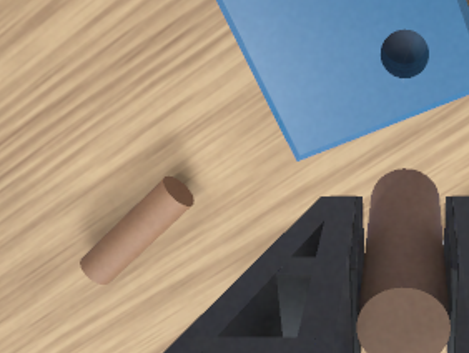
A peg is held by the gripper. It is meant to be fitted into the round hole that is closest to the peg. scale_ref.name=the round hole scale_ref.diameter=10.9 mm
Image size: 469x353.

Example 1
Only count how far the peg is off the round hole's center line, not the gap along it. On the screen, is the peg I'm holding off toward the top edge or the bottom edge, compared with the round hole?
bottom

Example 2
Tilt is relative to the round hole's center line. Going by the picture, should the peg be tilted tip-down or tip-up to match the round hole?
tip-up
